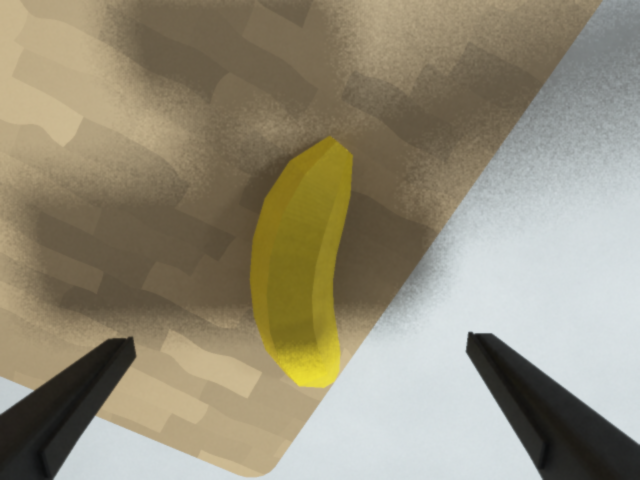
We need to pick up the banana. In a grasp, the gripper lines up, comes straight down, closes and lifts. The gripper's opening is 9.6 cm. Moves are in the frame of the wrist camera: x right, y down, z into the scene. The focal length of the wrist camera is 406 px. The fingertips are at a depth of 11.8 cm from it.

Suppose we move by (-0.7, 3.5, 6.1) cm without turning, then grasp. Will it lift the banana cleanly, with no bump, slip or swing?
No.

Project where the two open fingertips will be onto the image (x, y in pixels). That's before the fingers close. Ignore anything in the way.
(183, 389) and (401, 386)

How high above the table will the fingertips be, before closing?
1.3 cm
